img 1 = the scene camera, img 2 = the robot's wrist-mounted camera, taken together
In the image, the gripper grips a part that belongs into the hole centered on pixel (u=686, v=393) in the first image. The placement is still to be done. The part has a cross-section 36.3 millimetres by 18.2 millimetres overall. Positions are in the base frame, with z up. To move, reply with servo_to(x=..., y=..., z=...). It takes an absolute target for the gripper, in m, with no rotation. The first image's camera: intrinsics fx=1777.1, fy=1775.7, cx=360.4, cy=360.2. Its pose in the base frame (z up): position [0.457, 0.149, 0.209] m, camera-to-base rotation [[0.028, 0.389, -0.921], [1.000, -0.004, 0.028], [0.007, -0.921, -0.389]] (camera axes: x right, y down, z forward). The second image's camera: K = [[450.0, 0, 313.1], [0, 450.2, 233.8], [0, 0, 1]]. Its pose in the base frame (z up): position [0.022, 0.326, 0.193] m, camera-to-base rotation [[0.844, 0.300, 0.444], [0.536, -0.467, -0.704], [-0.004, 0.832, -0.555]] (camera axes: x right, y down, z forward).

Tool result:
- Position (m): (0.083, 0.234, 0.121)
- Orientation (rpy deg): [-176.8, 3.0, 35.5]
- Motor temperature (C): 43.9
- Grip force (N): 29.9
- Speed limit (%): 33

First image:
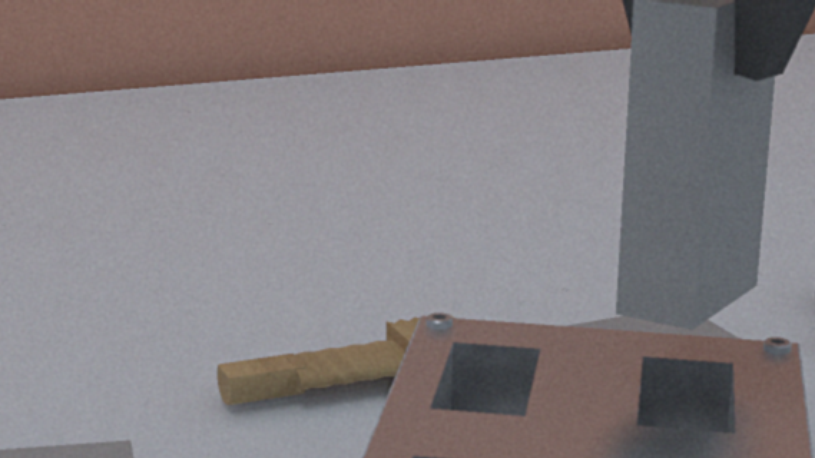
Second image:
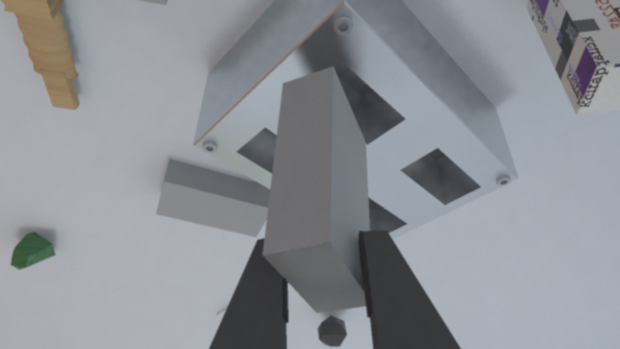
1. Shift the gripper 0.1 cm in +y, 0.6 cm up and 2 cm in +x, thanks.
servo_to(x=0.103, y=0.235, z=0.127)
